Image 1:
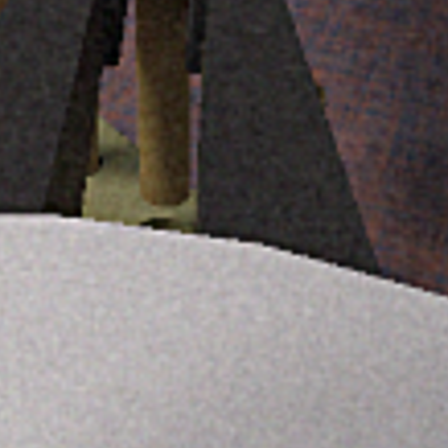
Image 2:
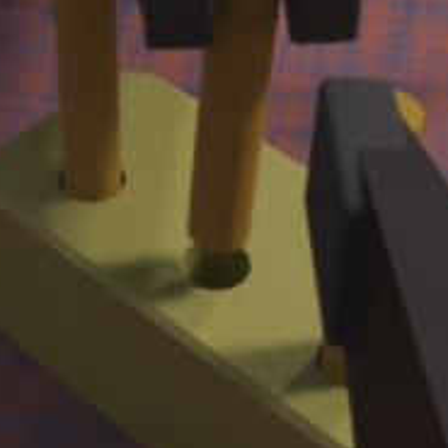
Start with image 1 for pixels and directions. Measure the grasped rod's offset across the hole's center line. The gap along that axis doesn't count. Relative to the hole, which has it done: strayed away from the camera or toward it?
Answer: away
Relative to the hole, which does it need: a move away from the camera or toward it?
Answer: toward
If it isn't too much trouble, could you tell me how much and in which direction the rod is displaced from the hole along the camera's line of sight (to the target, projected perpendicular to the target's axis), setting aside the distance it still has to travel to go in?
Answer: 1.2 mm away from the camera
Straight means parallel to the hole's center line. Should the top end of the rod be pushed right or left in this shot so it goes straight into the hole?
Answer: Right.
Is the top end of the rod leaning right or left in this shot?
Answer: Left.
